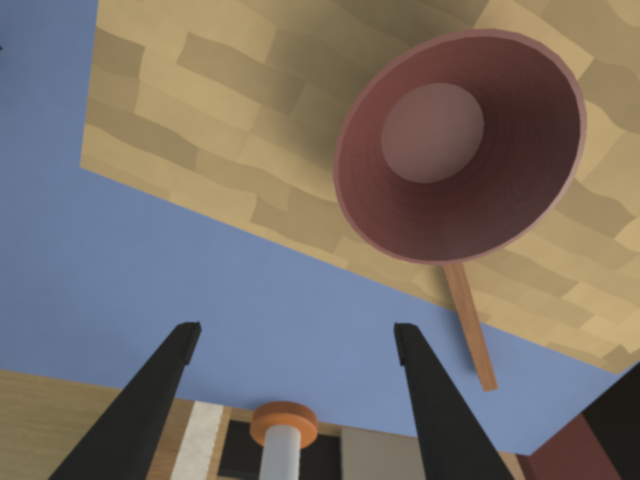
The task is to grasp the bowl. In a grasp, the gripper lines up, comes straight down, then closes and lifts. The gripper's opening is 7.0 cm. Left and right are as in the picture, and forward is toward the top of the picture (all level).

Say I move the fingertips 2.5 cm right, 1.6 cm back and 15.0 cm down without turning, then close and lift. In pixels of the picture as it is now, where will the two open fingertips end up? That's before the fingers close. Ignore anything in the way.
(297, 186) and (394, 186)

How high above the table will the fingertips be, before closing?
4.0 cm

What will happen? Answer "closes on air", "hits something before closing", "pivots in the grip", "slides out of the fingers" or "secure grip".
pivots in the grip

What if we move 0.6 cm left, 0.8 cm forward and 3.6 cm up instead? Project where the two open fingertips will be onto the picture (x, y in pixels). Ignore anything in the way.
(136, 404) and (395, 406)

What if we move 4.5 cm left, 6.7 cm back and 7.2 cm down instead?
(181, 313) and (292, 314)

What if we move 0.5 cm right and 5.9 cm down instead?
(243, 236) and (385, 236)

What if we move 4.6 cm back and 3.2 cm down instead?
(235, 342) and (374, 342)

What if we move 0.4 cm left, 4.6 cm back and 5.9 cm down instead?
(237, 304) and (361, 305)

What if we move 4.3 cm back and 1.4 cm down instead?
(226, 368) and (378, 368)

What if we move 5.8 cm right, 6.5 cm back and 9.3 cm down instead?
(343, 290) and (448, 290)

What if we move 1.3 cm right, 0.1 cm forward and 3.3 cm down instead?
(251, 267) and (412, 268)
